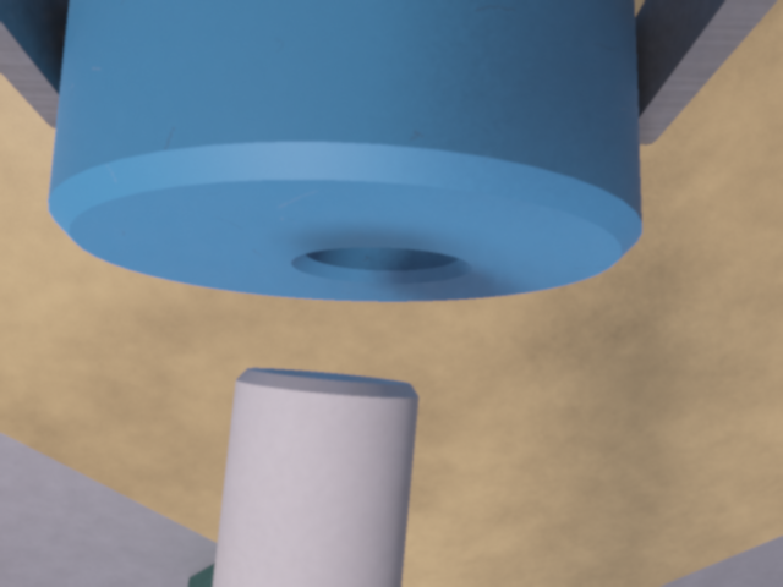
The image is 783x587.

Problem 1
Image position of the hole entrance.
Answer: [381, 267]
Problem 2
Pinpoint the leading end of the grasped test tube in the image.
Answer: [329, 375]
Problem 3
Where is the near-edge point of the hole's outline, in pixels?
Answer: [384, 250]
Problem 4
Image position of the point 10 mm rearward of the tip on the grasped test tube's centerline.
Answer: [317, 493]
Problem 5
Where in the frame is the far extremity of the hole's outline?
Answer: [379, 281]
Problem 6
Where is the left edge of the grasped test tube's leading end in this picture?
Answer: [247, 368]
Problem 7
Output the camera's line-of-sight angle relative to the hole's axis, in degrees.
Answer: 79 deg
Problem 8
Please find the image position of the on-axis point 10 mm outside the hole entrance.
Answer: [379, 356]
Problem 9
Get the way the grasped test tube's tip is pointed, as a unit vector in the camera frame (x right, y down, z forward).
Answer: [0.10, -0.99, 0.08]
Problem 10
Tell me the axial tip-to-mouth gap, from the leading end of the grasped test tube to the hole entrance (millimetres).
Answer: 13.0 mm
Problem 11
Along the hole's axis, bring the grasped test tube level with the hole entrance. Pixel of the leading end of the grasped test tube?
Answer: [335, 229]
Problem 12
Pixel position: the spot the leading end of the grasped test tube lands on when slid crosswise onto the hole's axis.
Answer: [378, 383]
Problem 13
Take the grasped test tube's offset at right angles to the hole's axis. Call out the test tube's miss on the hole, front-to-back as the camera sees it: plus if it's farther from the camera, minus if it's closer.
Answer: -16.7 mm
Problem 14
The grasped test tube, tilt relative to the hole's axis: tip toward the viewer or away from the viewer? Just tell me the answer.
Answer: toward
